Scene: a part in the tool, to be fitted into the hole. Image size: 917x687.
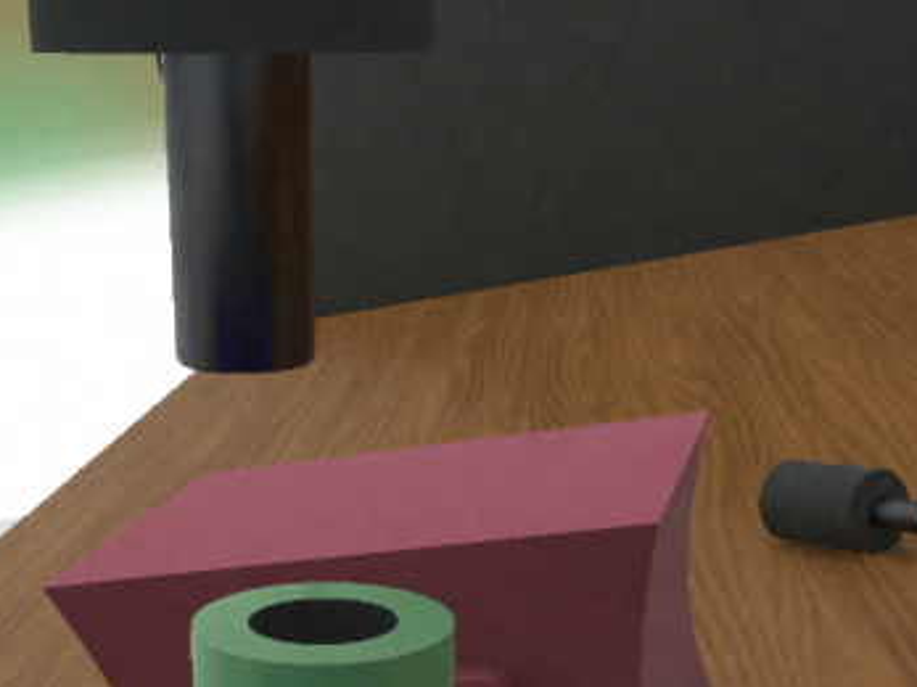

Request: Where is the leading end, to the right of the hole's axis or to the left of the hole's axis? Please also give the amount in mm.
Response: 3 mm left
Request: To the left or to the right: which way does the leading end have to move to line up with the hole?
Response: Right
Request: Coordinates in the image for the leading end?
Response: (245, 361)
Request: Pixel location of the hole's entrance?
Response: (323, 620)
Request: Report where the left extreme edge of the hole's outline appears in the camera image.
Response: (247, 622)
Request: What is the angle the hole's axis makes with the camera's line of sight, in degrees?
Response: 71.9
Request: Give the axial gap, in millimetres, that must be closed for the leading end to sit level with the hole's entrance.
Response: 12 mm
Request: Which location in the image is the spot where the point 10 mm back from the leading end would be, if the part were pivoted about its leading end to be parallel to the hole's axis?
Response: (239, 121)
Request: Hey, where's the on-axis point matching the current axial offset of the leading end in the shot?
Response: (319, 359)
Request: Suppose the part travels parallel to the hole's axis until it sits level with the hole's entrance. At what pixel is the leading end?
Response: (252, 622)
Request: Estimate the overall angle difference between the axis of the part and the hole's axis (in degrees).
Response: 0.8
